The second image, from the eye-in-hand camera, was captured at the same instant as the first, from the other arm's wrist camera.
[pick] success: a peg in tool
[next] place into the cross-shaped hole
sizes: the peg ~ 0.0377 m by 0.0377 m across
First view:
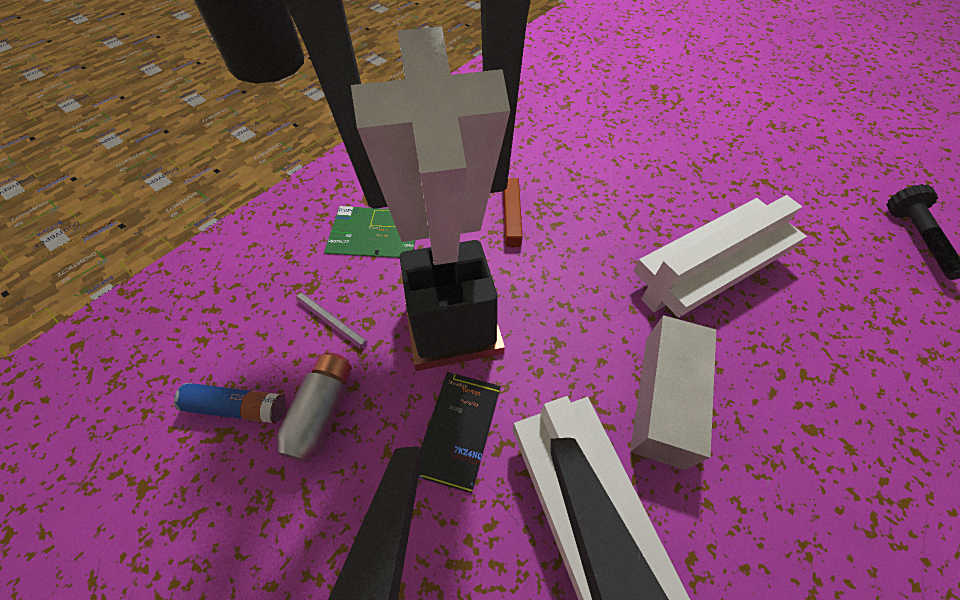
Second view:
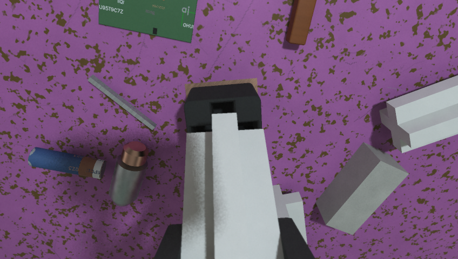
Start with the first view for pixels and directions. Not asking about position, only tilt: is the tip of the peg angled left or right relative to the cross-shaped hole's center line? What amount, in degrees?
1° left
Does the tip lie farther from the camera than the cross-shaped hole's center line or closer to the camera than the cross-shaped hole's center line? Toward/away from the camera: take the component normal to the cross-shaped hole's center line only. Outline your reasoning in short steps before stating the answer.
The first view: tip at [439, 225], cross-shaped hole at [446, 274]
The second view: tip at [225, 137], cross-shaped hole at [225, 134]
Let g be the gap along the axis, d the offset away from the first view's camera, and s the offset to the right in the first view
s ≈ -0.3 mm
In the first view it looks 23.4 mm out along the axis: 0.69 g + 0.72 d = 23.4
In the second view it looks 1.4 mm out along the axis: 0.36 g - 0.93 d + 0.04 s = 1.4
Solving: g = 25.3 mm, d = 8.3 mm
=> Farther
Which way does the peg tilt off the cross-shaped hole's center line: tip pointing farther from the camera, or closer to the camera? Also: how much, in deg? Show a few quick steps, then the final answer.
If it were straight, the peg would be seen about 50° from end-on
It's seen about 18° from end-on
Its back end leans 50 - 18 = 32° closer to the camera, so its tip points farther from the camera
=> 32° farther
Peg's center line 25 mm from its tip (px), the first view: [438, 206]
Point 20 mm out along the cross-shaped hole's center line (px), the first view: [442, 245]
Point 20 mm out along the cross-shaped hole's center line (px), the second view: [225, 148]
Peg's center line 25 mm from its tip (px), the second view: [228, 182]
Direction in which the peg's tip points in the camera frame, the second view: [-0.05, -0.79, 0.61]
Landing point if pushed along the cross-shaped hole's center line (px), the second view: [224, 121]
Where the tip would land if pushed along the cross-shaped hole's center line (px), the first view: [444, 262]
